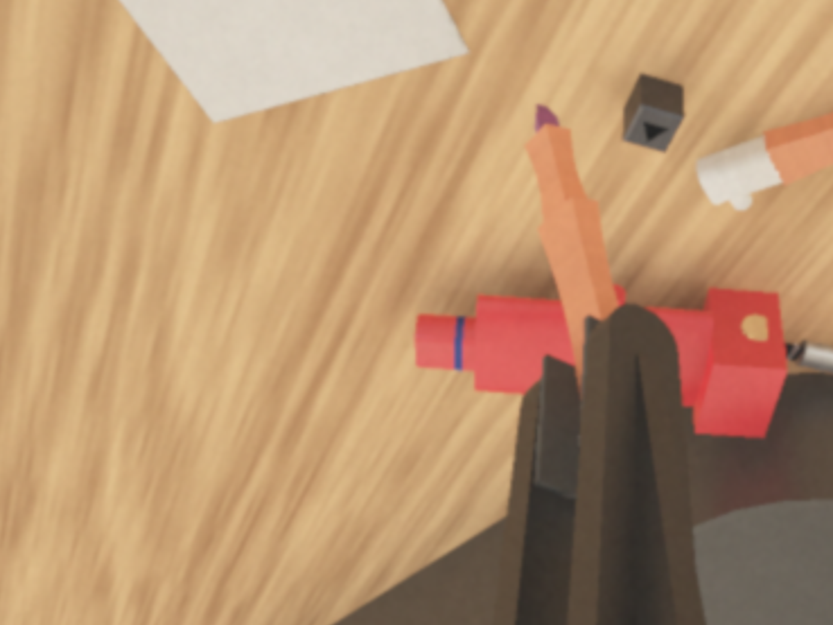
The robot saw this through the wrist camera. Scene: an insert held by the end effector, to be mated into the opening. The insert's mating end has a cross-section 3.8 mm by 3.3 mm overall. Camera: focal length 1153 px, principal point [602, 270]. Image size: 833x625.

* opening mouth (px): [653, 131]
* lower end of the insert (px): [539, 106]
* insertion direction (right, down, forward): [0.02, -0.74, 0.67]
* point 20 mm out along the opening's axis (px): [655, 227]
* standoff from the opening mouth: 2.6 mm
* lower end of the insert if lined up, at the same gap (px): [653, 142]
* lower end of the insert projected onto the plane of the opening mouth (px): [540, 94]
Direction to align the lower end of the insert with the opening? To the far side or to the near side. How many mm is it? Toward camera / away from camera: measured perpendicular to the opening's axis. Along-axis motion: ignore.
far side, 6.2 mm
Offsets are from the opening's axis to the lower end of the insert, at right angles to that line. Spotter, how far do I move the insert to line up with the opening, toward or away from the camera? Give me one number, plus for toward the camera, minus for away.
-6.2 mm
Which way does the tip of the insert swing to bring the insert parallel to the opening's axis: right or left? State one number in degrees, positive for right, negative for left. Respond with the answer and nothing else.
14.7
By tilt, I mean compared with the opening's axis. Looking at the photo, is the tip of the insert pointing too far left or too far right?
It's pointing too far left.
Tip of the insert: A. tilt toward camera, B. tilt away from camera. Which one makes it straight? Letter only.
B
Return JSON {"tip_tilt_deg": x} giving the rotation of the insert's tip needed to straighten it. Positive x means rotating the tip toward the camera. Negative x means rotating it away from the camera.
{"tip_tilt_deg": -15.5}
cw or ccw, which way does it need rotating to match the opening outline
ccw
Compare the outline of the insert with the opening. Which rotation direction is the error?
Clockwise
